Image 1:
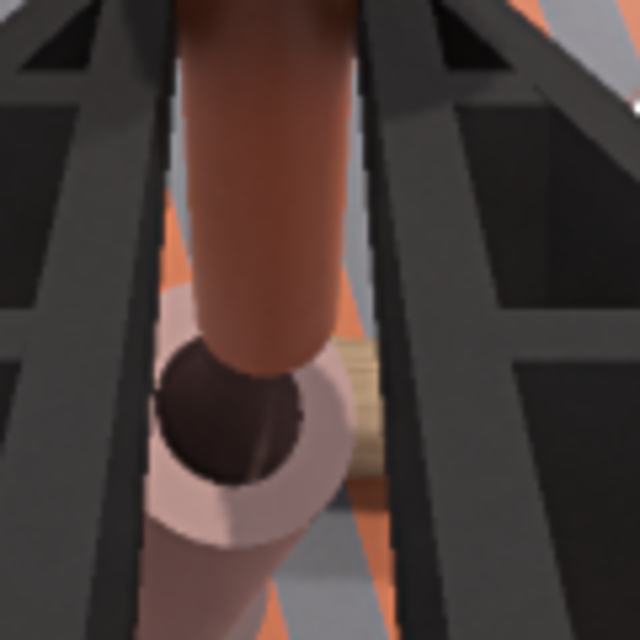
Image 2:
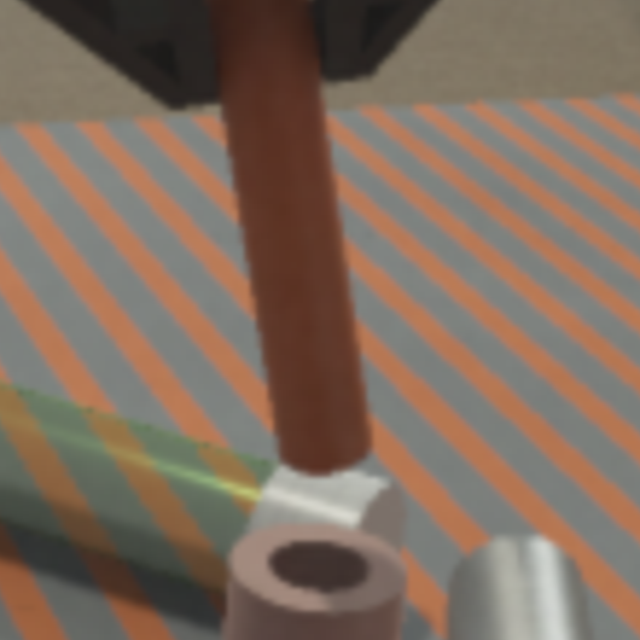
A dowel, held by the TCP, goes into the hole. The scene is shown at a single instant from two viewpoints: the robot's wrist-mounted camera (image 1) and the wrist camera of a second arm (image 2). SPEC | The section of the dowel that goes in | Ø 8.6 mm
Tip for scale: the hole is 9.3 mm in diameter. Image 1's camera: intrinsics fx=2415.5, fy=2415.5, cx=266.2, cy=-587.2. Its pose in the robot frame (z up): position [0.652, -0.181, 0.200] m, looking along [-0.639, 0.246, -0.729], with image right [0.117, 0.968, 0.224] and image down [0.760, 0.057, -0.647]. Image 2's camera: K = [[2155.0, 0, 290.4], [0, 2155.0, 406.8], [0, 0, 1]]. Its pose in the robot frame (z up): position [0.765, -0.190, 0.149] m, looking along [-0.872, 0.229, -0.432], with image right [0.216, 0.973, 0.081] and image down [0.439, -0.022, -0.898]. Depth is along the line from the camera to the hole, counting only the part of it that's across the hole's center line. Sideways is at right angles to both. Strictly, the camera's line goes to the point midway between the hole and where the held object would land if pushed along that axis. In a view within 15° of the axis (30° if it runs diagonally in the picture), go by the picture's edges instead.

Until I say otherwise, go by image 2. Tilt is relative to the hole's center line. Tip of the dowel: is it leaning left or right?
Right.

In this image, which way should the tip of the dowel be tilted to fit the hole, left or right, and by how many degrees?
Left, 13 degrees

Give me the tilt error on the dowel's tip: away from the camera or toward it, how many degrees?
Away from the camera, 2°

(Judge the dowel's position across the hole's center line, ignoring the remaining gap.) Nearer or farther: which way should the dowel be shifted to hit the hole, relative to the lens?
Nearer

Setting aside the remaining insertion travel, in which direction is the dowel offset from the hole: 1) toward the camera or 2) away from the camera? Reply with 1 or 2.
2
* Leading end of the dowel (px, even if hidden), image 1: [266, 308]
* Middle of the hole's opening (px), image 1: [229, 407]
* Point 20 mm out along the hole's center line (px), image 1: [306, 281]
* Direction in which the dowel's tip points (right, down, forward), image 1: [0.00, 0.67, 0.75]
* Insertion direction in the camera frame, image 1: [-0.22, 0.65, 0.73]
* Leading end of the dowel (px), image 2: [327, 458]
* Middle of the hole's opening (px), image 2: [319, 565]
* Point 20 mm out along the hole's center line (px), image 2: [339, 362]
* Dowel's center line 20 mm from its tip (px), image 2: [295, 251]
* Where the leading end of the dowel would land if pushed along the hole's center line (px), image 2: [318, 552]
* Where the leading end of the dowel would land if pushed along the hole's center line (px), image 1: [232, 366]
